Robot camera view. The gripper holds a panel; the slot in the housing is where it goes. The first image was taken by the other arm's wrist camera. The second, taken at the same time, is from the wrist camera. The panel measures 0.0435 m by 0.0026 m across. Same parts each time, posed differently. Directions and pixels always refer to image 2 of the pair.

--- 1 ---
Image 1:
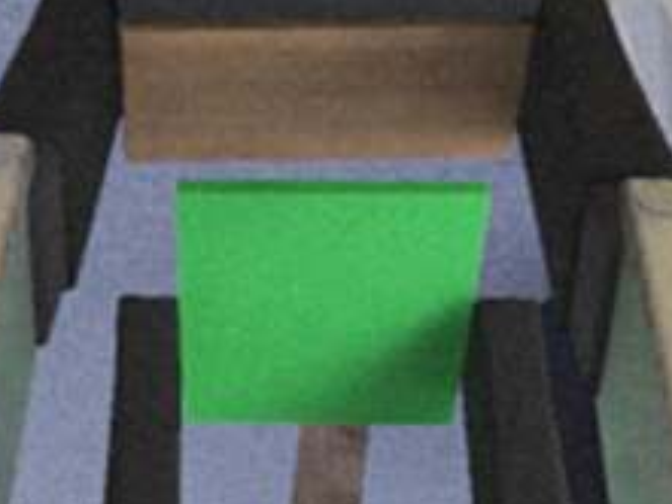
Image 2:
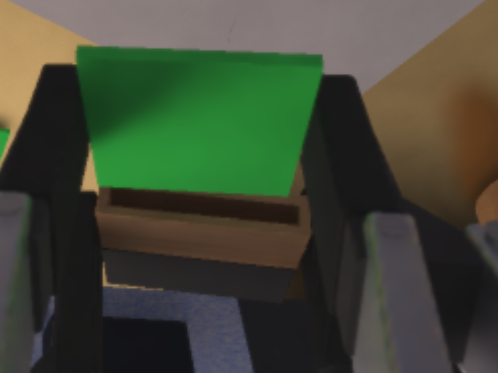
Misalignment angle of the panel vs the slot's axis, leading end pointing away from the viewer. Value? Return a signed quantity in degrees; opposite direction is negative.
-1
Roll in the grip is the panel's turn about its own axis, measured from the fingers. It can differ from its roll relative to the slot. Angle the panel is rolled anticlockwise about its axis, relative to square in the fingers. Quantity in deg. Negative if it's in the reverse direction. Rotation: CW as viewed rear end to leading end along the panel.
0
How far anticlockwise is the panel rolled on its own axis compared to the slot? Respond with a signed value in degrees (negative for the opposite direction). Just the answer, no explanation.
2

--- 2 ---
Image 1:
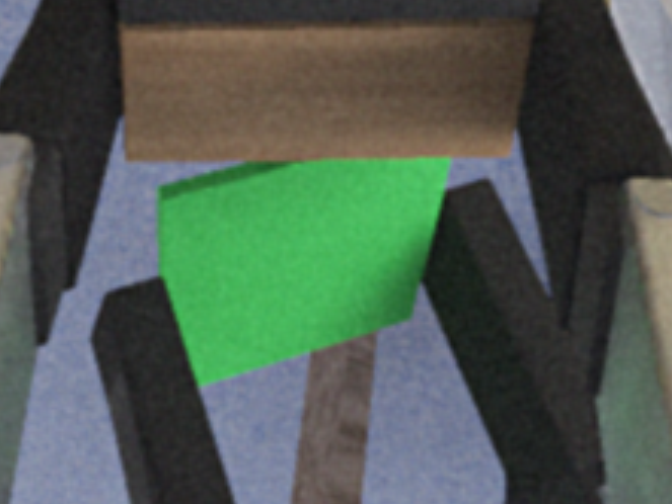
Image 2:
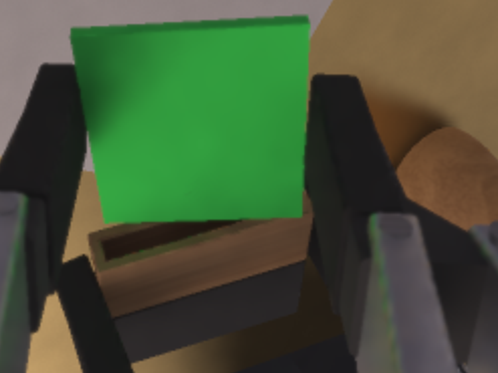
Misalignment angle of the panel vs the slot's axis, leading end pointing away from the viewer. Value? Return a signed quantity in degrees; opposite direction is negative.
-8
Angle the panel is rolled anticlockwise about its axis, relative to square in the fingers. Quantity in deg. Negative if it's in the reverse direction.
3
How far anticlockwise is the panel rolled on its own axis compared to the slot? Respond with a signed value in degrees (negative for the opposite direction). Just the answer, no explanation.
-17

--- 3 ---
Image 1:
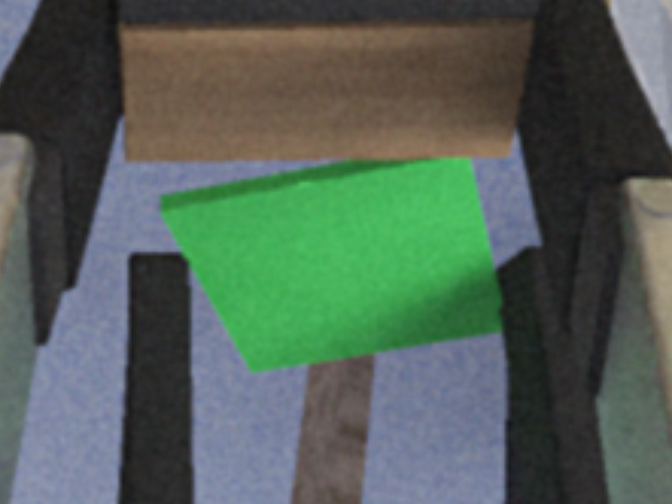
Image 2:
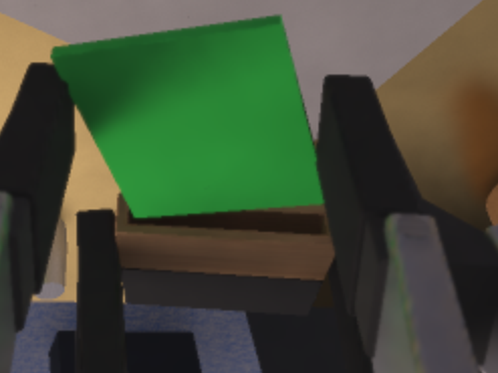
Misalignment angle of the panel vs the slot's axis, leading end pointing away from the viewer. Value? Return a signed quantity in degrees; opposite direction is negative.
-8
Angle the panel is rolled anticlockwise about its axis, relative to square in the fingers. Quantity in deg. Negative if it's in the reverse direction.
-1
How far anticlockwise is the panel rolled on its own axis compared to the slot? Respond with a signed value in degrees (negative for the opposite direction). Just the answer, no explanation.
0

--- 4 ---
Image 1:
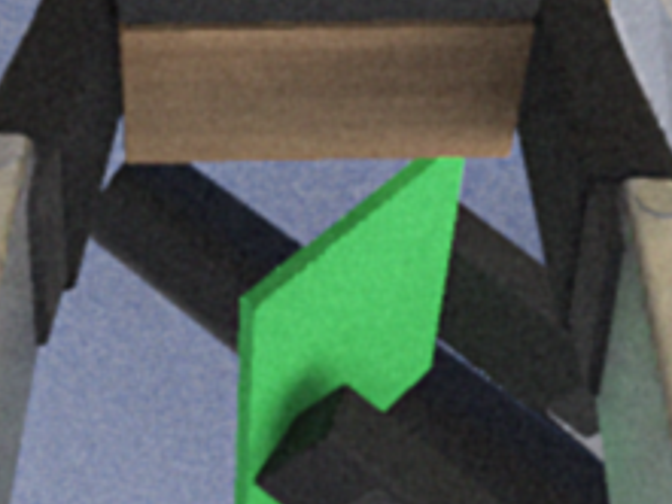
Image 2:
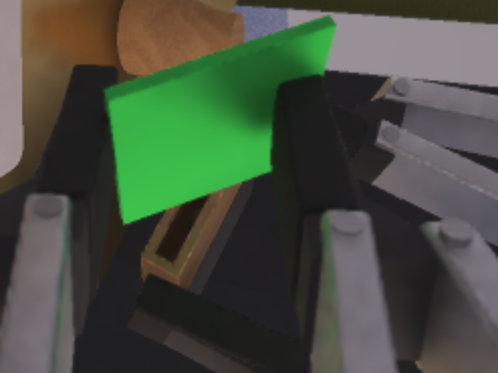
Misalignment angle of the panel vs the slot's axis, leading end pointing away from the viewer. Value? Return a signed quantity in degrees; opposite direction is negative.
0
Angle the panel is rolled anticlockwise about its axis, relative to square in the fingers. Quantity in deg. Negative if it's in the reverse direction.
24
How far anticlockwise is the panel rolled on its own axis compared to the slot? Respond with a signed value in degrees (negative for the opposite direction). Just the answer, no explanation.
-40
